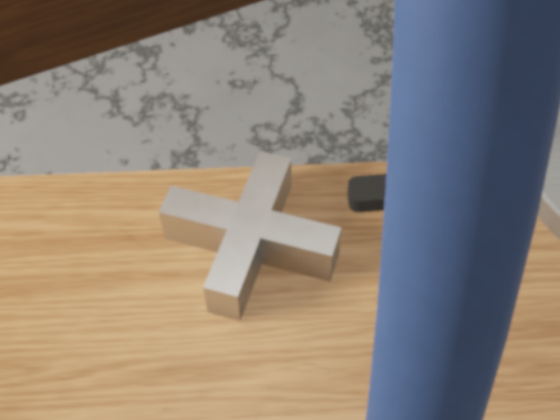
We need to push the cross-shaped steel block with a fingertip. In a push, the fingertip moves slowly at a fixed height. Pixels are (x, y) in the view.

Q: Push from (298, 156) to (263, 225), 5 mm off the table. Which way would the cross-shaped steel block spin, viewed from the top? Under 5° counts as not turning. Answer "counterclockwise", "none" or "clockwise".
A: none
